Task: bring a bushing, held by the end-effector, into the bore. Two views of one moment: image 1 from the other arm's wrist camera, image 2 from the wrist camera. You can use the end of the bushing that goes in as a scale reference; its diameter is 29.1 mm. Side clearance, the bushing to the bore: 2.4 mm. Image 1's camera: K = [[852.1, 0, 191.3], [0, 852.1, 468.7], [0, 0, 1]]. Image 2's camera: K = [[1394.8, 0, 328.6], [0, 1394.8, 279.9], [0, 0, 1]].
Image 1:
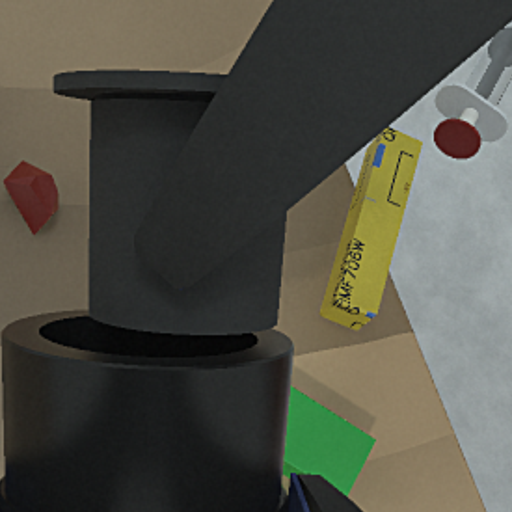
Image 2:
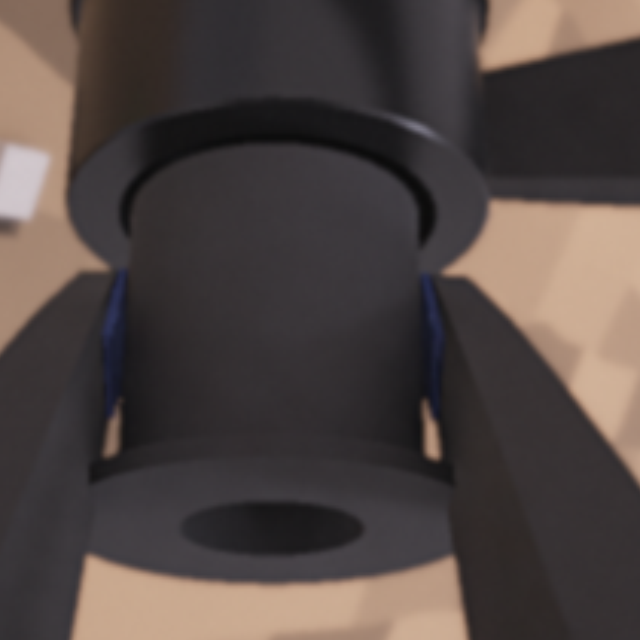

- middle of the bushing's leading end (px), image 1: [183, 316]
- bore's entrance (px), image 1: [149, 333]
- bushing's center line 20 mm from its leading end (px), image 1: [189, 179]
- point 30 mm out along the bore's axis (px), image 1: [156, 125]
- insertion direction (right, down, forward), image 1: [-0.05, 0.94, 0.34]
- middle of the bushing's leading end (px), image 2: [275, 221]
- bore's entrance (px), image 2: [278, 221]
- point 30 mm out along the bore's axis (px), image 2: [275, 491]
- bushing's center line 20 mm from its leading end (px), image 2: [273, 403]
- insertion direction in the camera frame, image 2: [-0.01, -0.89, 0.46]
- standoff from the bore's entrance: 2.9 mm
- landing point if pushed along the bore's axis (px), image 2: [275, 196]
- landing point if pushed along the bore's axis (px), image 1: [182, 335]
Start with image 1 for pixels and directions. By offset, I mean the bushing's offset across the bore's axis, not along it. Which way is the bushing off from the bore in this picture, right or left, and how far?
Right, 5.1 mm
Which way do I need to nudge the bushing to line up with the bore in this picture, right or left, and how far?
Left, 5.1 mm
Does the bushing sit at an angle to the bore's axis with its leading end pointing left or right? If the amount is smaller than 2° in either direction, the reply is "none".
none
